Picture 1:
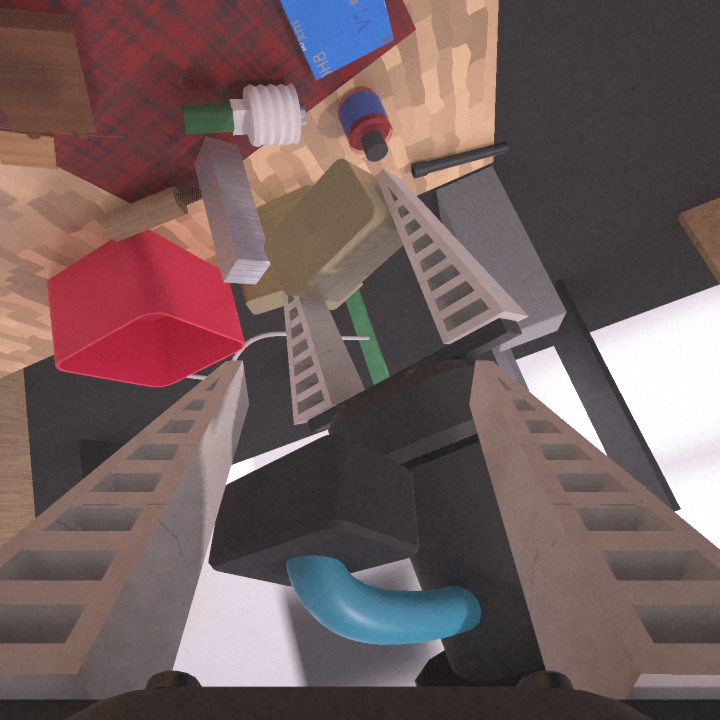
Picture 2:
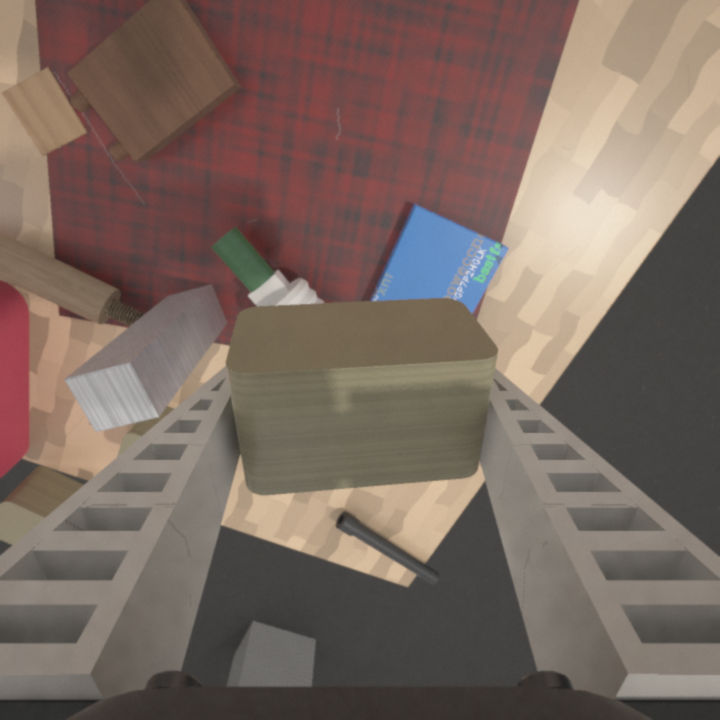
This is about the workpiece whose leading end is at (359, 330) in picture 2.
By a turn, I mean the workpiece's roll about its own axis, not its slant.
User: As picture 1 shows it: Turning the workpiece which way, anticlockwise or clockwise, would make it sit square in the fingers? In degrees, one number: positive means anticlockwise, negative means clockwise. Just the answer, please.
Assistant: -6.6
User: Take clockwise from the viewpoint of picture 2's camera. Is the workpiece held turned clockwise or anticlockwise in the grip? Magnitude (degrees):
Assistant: 6.6° anticlockwise
